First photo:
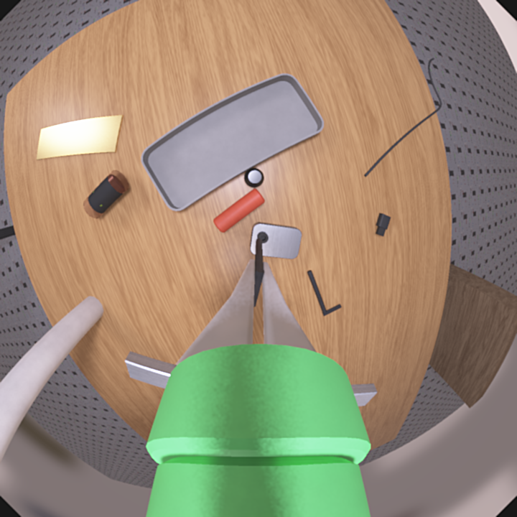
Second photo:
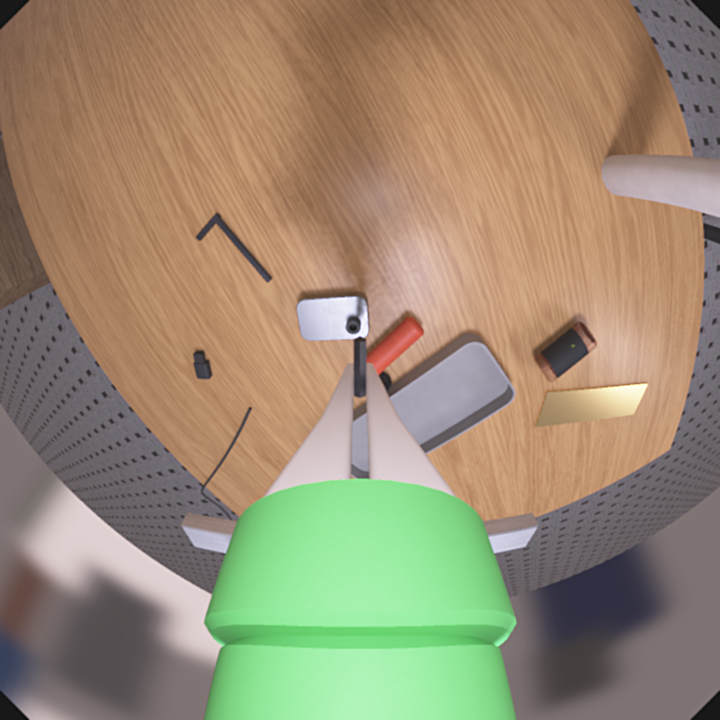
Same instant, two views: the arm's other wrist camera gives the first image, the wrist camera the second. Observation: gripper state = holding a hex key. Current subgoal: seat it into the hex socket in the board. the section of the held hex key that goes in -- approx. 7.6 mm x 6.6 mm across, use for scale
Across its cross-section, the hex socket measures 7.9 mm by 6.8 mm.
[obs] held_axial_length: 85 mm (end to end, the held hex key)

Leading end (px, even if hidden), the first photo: (258, 241)
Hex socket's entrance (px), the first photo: (263, 238)
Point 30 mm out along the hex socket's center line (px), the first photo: (266, 243)
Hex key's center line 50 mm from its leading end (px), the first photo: (258, 258)
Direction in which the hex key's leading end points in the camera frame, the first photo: [0.00, -0.39, 0.92]
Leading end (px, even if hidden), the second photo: (360, 340)
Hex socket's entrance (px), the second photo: (353, 327)
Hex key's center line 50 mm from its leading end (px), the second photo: (360, 365)
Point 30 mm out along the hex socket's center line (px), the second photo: (349, 343)
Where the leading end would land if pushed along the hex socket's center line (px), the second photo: (361, 328)
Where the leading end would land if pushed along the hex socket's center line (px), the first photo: (257, 236)

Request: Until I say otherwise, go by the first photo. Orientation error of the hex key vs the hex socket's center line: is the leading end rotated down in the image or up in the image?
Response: Up

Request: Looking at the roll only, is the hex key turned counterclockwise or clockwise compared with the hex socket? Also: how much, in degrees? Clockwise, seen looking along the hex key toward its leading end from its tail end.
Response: Unclear from this view: somewhere between 15° clockwise and 14° counterclockwise. A closer look or another angle would help.

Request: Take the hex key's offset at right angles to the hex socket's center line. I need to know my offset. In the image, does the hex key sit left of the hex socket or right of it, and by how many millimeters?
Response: Left of it, 7 mm

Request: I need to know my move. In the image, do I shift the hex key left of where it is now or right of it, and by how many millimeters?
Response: Right of it, 7 mm

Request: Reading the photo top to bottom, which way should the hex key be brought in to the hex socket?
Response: Toward the bottom

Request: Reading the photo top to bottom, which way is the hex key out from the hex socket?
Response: Toward the top

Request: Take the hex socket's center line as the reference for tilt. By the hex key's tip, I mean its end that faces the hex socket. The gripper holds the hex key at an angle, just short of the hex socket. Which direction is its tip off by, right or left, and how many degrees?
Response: Right, 5 degrees

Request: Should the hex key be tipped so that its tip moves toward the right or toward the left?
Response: Its tip should move toward the left.

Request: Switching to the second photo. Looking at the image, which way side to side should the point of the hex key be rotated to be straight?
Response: Right

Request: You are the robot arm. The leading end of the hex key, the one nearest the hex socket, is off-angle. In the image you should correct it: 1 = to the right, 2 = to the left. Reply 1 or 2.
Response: 1

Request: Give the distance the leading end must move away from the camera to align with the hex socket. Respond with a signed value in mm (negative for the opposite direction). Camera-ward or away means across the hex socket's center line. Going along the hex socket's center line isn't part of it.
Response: 1
